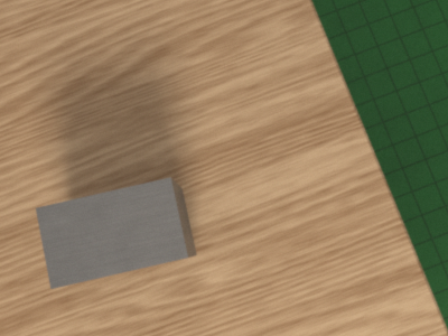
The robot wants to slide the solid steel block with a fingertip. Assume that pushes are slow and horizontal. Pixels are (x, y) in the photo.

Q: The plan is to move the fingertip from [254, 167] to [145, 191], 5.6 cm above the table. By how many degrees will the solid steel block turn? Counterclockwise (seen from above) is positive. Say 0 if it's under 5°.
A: 13
